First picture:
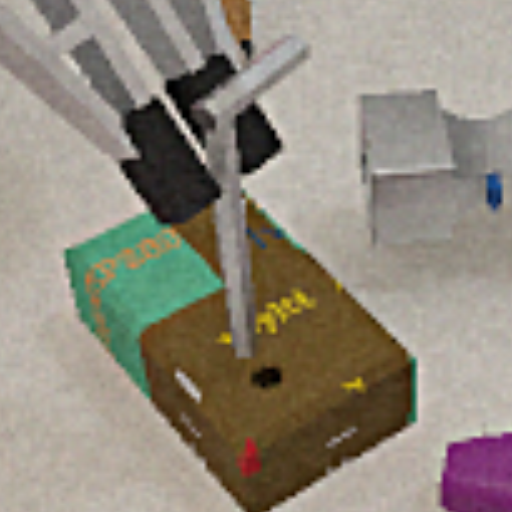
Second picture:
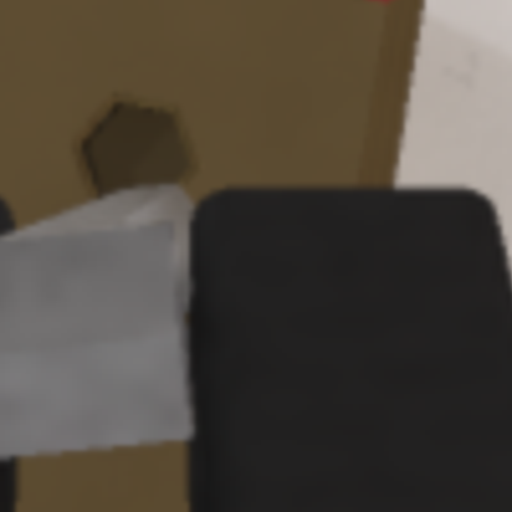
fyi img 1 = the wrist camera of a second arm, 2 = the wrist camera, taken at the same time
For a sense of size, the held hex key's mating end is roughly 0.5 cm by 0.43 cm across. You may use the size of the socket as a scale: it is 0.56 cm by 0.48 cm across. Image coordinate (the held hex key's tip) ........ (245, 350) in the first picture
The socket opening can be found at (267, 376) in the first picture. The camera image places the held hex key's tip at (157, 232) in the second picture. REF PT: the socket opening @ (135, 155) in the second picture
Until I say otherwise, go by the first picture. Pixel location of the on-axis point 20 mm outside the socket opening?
(259, 300)
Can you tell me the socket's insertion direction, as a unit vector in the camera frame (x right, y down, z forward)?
[-0.02, 0.65, 0.76]
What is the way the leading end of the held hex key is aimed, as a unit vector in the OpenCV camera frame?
[-0.02, 0.65, 0.76]
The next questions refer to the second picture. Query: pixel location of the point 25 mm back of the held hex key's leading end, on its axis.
(131, 261)
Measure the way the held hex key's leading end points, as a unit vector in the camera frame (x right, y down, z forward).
[0.06, 0.12, 0.99]
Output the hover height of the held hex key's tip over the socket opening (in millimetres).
5.4 mm
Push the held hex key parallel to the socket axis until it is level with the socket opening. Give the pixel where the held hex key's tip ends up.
(160, 228)
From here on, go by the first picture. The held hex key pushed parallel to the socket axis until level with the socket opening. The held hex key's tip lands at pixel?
(248, 369)
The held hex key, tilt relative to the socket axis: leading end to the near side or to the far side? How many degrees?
0°
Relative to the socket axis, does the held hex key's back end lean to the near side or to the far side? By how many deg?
0°
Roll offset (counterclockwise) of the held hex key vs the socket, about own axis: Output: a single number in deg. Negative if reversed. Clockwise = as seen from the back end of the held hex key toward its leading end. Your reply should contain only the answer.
16
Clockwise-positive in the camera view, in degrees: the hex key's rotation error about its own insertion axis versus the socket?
-16°
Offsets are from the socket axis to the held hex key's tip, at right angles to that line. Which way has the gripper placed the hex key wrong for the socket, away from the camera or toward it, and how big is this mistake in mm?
Away from the camera, 1.9 mm.
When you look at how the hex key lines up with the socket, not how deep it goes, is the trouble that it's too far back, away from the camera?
Yes
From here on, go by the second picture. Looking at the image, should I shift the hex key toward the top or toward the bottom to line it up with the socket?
Shift it toward the top of the image.
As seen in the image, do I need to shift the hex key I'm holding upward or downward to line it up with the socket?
upward
